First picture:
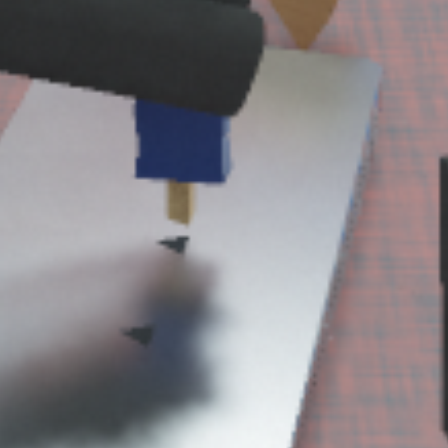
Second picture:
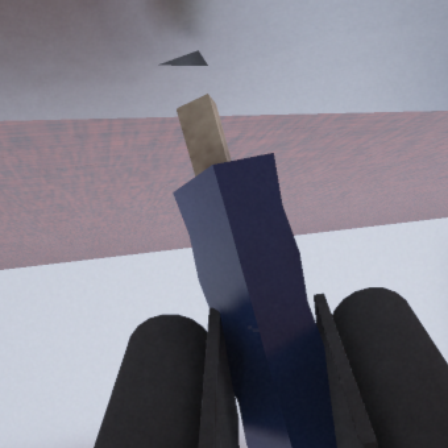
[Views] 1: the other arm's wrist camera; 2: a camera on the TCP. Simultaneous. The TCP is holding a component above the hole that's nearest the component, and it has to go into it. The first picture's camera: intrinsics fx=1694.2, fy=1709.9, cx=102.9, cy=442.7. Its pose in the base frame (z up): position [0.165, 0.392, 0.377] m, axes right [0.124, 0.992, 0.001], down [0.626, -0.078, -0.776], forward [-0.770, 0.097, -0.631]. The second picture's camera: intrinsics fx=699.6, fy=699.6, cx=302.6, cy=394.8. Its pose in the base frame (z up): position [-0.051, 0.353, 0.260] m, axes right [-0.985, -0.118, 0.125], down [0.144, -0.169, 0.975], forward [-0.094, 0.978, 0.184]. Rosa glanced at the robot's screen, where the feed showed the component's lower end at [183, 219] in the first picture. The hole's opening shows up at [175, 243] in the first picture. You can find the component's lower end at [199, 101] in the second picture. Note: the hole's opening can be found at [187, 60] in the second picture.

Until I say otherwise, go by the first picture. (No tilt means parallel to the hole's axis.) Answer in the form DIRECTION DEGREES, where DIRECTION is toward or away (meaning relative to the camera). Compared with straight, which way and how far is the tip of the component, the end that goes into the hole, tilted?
toward 8
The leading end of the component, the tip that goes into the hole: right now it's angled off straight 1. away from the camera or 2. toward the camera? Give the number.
2
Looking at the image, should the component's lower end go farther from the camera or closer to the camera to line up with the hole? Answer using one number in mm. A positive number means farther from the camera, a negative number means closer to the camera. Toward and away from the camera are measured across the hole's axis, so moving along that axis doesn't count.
-0.8
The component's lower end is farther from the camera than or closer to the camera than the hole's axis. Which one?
farther
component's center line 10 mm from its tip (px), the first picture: [183, 156]
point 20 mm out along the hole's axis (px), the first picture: [179, 125]
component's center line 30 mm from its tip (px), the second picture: [276, 374]
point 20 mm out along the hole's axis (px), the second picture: [216, 259]
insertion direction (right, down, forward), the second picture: [-0.13, -0.97, -0.18]
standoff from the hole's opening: 3.7 mm
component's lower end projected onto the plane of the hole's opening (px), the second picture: [194, 63]
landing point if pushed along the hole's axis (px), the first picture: [182, 241]
